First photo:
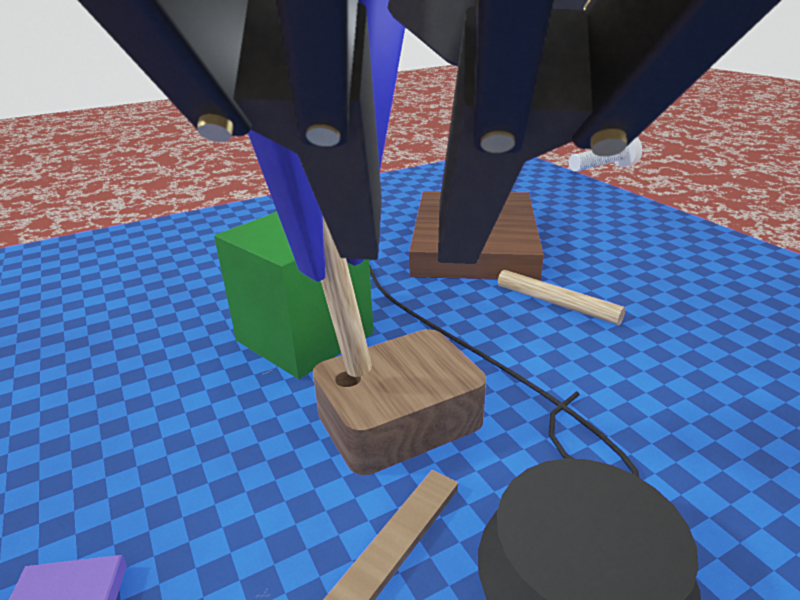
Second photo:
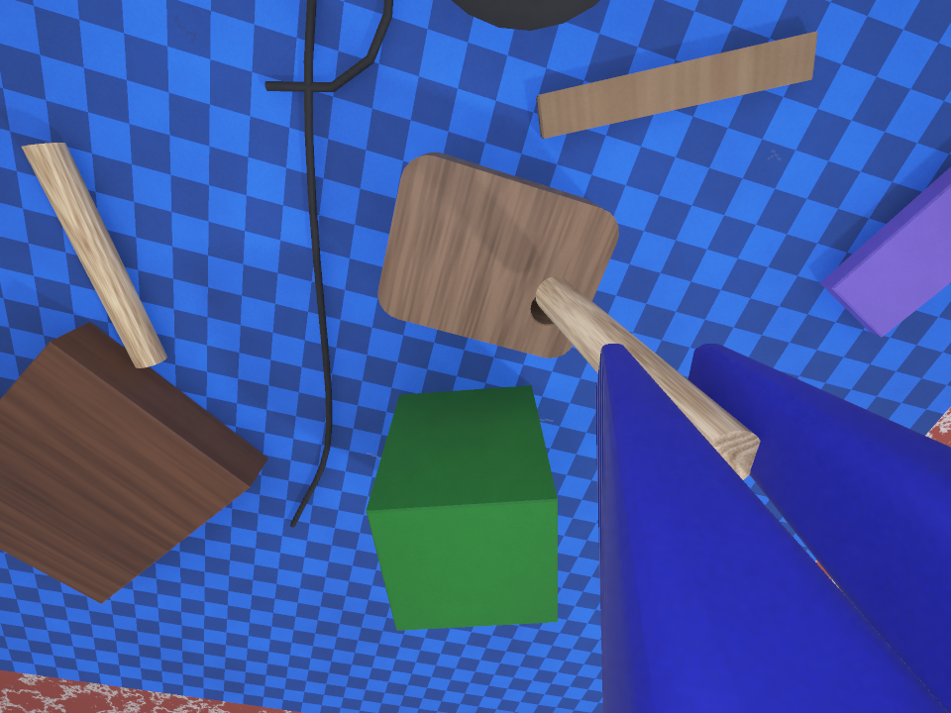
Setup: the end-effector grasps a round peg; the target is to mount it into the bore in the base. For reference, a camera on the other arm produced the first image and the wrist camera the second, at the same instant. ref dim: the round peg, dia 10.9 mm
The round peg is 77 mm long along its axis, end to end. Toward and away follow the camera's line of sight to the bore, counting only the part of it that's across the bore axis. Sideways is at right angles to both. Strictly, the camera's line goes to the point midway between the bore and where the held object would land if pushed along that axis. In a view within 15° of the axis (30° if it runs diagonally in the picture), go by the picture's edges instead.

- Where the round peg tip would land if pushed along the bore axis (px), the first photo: (360,385)
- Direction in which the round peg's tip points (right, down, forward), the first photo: [0.15, 0.79, 0.60]
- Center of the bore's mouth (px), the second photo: (548,308)
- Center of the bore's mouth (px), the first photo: (347,378)
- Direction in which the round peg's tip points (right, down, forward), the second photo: [-0.17, -0.43, 0.88]
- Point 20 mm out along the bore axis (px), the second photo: (558,333)
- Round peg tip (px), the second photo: (553,294)
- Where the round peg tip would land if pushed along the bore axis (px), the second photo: (548,284)
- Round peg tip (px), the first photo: (359,367)
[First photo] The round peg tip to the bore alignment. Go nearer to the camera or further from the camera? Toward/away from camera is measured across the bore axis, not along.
Further
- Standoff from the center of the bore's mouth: 9.9 mm
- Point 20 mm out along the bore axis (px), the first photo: (344,340)
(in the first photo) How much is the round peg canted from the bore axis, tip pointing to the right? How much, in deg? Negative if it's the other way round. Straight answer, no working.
+8
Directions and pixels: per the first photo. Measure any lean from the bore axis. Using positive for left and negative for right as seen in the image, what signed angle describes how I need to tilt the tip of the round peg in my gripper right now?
8°
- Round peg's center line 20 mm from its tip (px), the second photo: (578,319)
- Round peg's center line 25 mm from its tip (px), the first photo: (347,322)
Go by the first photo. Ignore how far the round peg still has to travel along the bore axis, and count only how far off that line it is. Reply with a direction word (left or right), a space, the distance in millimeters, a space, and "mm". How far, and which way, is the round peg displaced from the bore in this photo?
right 5.2 mm
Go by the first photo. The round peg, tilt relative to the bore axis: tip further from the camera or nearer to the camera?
Further
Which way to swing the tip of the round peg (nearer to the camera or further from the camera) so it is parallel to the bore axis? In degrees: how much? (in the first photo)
6° nearer
